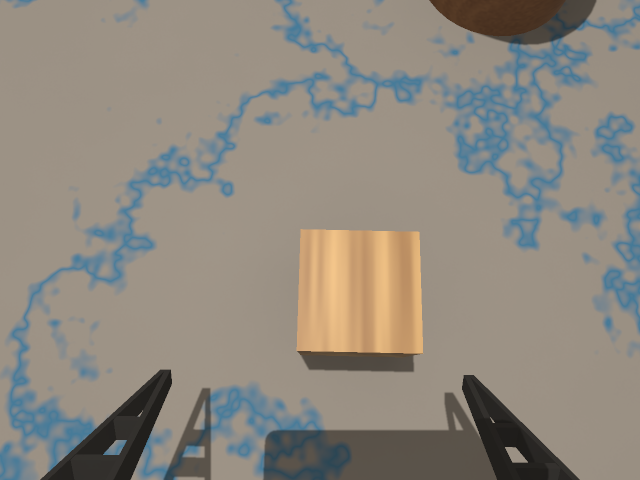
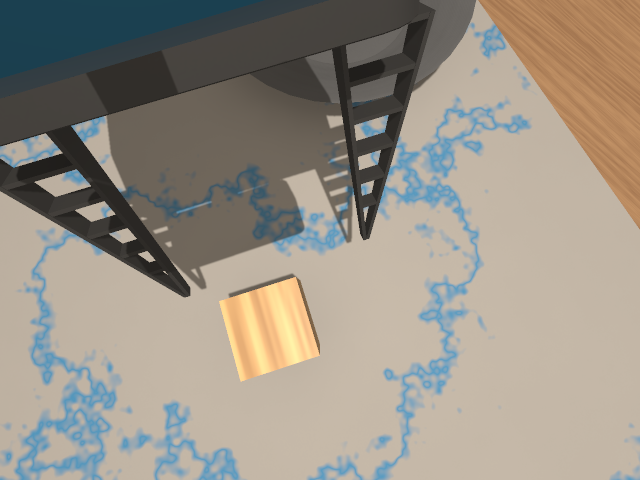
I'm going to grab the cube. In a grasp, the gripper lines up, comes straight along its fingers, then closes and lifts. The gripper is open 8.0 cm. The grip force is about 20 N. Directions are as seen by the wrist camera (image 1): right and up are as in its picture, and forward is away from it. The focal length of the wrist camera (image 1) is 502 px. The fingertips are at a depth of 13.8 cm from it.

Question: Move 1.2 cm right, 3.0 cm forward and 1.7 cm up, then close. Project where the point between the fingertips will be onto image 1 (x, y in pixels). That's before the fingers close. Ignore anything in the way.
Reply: [354, 302]

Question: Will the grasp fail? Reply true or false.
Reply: false

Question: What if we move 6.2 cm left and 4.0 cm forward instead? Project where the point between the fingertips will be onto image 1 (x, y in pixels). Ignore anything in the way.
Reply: [141, 347]
